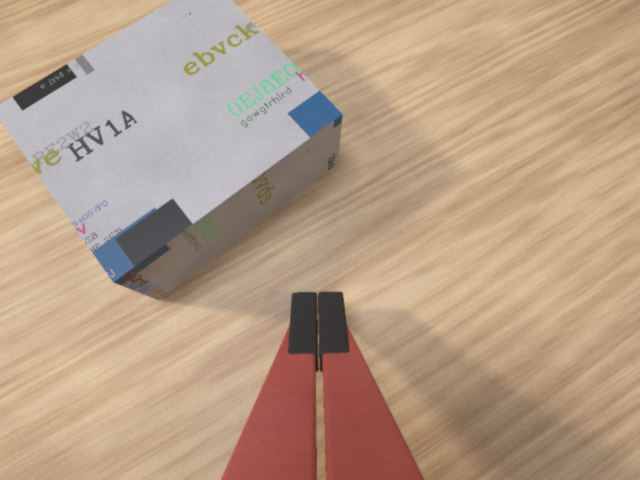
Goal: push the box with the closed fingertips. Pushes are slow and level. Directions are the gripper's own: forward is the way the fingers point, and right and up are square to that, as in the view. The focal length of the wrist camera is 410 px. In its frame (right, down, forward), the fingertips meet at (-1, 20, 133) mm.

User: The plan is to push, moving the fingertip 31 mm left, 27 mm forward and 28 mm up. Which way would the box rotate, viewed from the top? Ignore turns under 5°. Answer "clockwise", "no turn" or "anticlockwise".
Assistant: no turn
